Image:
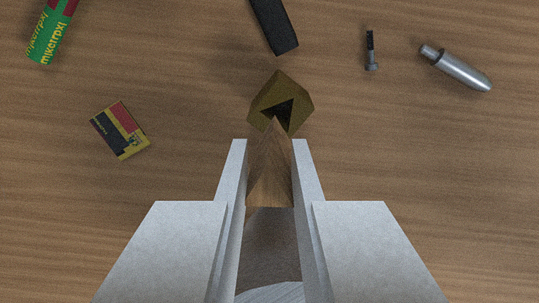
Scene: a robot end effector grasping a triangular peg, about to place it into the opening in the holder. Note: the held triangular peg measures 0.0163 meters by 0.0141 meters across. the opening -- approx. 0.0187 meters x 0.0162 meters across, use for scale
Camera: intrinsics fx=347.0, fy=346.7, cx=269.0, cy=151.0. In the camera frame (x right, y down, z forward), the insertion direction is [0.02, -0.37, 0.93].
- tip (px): (274, 135)
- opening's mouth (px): (280, 114)
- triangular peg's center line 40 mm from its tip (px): (268, 182)
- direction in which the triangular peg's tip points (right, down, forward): [0.06, -0.41, 0.91]
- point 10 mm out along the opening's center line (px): (280, 119)
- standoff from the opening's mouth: 30.8 mm
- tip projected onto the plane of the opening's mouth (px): (275, 116)
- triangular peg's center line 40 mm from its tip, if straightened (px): (274, 176)
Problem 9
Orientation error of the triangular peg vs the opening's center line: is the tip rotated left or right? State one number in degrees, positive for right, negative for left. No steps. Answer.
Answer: 2
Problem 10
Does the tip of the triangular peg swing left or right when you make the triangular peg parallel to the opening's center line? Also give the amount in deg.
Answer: left, 2°
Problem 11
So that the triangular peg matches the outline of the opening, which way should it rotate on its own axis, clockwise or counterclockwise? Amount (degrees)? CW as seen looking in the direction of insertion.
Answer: clockwise, 38°
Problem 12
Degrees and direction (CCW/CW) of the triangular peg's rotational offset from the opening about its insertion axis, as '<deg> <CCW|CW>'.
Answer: 38 CCW
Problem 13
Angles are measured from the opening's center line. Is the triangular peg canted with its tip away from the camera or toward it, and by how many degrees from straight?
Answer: Tip toward the camera, 3°
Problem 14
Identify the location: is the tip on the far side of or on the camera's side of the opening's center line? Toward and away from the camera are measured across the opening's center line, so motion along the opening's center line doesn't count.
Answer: far side
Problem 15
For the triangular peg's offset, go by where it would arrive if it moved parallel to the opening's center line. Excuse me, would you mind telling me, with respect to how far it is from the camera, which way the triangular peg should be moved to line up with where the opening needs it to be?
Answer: Nearer the camera
